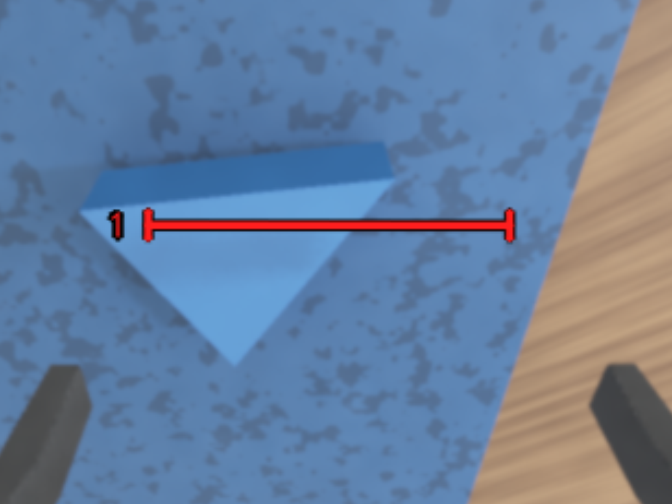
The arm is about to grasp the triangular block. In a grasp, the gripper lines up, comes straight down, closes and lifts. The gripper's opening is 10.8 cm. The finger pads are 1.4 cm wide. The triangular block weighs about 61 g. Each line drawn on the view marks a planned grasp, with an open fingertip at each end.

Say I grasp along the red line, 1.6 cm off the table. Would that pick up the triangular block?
No
